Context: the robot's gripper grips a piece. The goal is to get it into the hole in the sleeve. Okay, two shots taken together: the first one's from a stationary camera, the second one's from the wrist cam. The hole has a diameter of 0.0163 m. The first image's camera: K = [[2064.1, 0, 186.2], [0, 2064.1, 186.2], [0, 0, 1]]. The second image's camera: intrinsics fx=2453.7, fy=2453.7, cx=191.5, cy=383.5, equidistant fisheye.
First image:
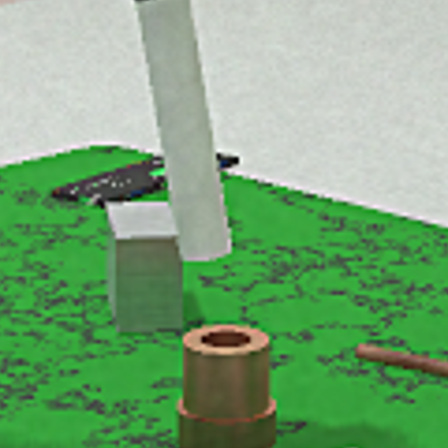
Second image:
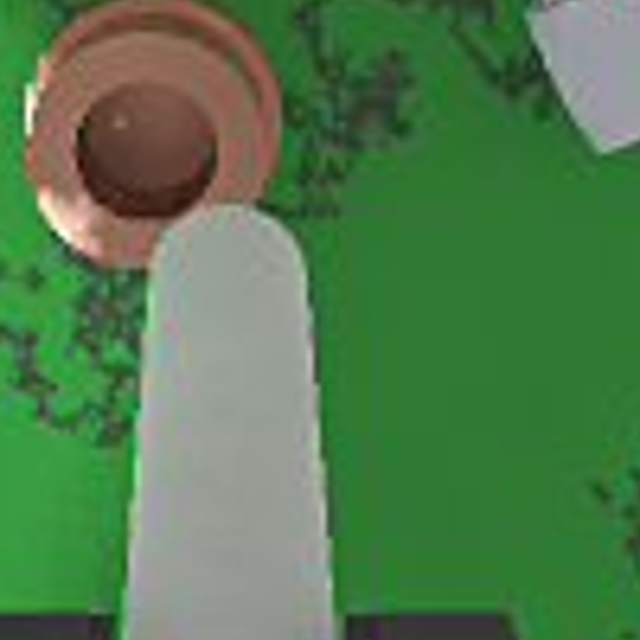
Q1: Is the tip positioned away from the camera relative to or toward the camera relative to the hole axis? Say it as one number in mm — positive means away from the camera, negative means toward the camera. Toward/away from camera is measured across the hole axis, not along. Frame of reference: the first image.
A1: -10.6
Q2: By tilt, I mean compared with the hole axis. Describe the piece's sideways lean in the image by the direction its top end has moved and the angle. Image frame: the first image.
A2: Left, 9°
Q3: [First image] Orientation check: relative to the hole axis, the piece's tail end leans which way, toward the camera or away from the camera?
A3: toward
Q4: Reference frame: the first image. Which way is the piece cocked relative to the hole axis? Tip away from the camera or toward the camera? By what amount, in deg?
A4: away, 2 deg
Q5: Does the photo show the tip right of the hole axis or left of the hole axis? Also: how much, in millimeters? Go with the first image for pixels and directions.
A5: left, 5.8 mm
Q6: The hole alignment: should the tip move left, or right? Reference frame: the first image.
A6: right
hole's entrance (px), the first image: (225, 339)
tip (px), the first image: (206, 252)
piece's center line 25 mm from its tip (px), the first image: (192, 174)
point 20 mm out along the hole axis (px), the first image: (225, 278)
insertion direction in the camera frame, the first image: [0.01, 0.97, 0.26]
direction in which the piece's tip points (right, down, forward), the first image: [0.16, 0.94, 0.28]
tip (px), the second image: (227, 278)
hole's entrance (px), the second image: (146, 152)
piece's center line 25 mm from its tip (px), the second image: (228, 377)
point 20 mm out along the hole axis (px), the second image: (139, 183)
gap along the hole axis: 31.5 mm
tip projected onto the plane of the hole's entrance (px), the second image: (228, 218)
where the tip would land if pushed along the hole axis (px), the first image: (207, 350)
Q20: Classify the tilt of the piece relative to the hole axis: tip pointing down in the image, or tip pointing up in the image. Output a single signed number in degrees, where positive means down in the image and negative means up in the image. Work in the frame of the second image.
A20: -9
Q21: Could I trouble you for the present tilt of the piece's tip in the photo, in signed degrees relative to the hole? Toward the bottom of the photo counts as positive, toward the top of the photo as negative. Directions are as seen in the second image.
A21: -9°
